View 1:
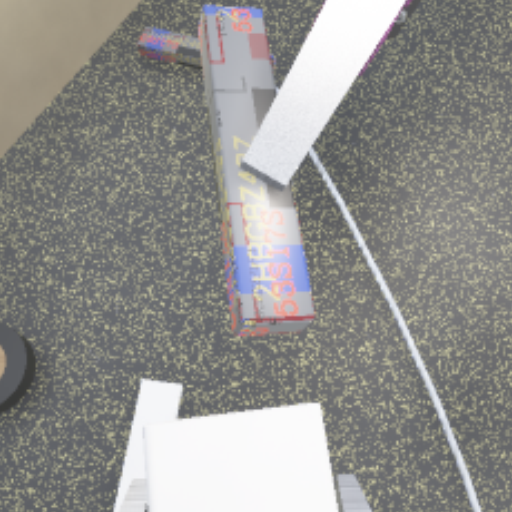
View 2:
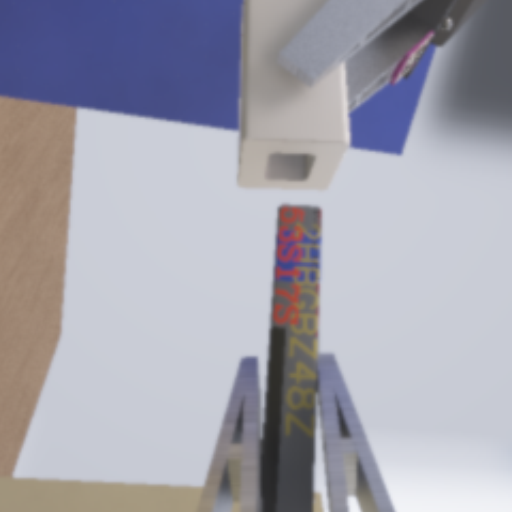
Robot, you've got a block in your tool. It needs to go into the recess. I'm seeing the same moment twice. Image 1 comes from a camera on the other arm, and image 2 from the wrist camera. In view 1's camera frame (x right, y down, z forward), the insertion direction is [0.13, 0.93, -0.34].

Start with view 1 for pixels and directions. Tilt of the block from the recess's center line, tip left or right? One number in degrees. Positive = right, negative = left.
0

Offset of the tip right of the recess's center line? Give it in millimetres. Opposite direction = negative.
11.2

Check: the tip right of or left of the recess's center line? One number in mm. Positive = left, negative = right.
-11.2

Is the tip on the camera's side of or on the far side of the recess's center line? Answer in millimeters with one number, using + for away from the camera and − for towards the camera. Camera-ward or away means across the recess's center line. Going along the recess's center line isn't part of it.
0.5

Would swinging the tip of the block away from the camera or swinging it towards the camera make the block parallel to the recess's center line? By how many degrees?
4° away

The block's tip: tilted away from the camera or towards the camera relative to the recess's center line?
Towards

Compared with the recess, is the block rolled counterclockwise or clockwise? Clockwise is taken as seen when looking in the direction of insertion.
Counterclockwise

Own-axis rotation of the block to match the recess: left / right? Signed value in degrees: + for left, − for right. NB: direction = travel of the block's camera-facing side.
7

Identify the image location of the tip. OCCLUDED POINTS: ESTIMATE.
(274, 328)

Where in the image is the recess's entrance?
(228, 418)

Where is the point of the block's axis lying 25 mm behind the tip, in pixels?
(258, 218)

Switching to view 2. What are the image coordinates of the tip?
(299, 215)

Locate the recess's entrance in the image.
(289, 167)

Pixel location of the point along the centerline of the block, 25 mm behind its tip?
(294, 334)

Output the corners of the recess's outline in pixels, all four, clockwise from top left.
(268, 152), (317, 154), (307, 181), (263, 180)

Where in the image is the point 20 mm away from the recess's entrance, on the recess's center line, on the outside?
(290, 246)

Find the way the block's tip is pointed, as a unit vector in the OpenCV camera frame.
[0.06, -0.88, 0.47]

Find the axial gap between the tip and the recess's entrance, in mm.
16.1

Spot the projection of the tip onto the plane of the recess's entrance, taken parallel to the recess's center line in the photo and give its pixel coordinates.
(298, 149)

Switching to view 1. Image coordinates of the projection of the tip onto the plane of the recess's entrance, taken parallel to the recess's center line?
(286, 410)

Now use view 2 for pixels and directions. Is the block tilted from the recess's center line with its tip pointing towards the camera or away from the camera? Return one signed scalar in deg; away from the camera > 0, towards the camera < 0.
1

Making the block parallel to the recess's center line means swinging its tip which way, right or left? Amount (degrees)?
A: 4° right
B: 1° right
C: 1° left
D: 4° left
D

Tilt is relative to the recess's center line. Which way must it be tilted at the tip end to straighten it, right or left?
left
